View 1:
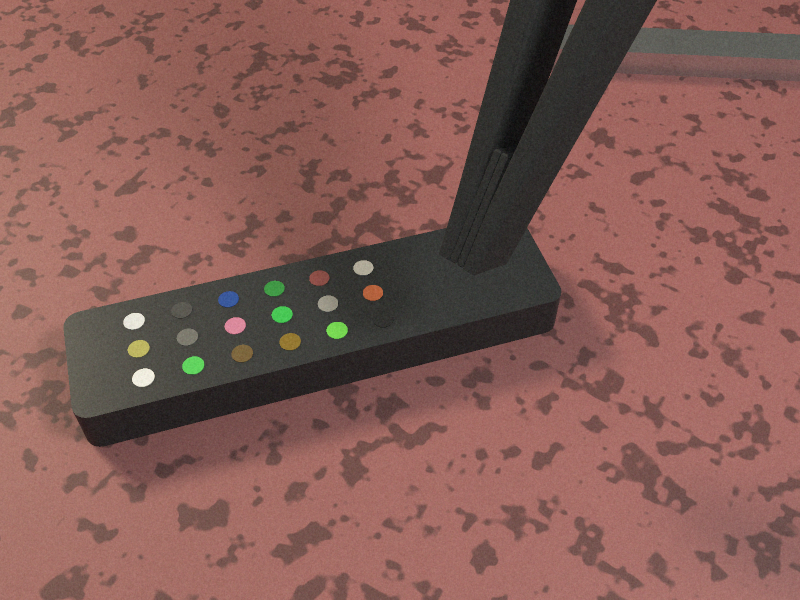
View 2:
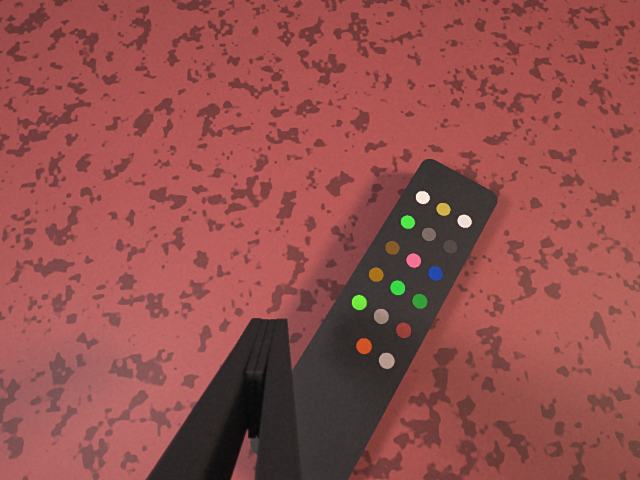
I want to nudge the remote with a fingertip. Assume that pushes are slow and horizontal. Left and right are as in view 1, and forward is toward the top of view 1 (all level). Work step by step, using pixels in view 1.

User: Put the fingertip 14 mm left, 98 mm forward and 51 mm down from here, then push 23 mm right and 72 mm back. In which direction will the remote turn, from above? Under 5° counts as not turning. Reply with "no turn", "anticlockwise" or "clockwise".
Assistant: Center of mass: (318, 322)
Path: (418, 162) to (484, 300)
Looking along the push, its line passes 58 mm left of the center of mass.
Pushing on the left turns it clockwise.
Answer: clockwise
